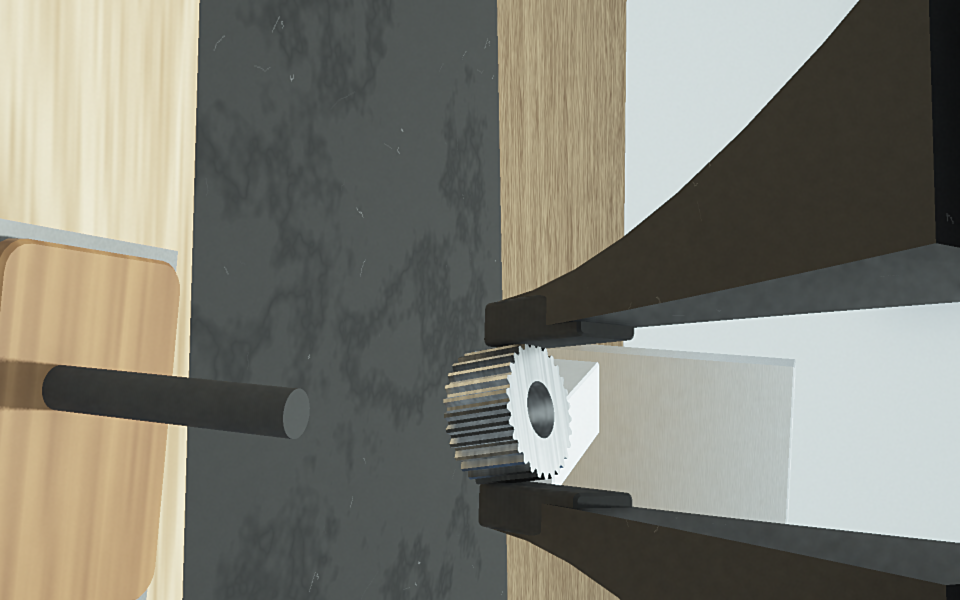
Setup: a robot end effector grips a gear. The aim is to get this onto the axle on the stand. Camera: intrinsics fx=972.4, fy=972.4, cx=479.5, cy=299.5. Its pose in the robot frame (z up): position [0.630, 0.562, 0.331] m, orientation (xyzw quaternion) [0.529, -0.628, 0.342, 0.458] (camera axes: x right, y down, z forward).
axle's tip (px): [296, 413]
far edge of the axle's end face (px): [309, 414]
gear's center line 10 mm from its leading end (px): [530, 411]
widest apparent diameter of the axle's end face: 51 px
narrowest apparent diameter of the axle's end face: 26 px
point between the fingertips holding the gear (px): [507, 414]
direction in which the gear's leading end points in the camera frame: [-0.85, 0.19, 0.49]
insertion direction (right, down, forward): [-0.94, -0.06, 0.35]
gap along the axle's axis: 35 mm
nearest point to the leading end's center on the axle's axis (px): [472, 433]
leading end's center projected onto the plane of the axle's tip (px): [307, 400]

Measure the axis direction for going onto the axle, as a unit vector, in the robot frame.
[0.00, 0.00, -1.00]

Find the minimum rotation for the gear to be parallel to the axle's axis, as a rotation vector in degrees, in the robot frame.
[6, -16, 0]

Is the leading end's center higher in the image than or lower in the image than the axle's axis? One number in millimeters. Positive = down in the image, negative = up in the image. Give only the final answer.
-3

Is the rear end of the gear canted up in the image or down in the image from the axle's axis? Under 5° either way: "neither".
up

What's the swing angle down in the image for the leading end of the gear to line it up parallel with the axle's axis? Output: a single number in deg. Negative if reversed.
-12.2

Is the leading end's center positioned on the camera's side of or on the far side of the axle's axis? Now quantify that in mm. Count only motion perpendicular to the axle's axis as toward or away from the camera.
far side, 3 mm

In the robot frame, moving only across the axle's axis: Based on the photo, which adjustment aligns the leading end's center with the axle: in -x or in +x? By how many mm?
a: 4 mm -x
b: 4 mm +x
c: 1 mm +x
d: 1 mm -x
d

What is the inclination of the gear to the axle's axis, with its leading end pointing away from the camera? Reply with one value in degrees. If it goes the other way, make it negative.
11.8

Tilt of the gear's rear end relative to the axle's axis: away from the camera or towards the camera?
towards

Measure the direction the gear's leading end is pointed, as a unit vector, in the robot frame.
[-0.27, -0.11, -0.96]
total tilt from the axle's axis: 16.8°
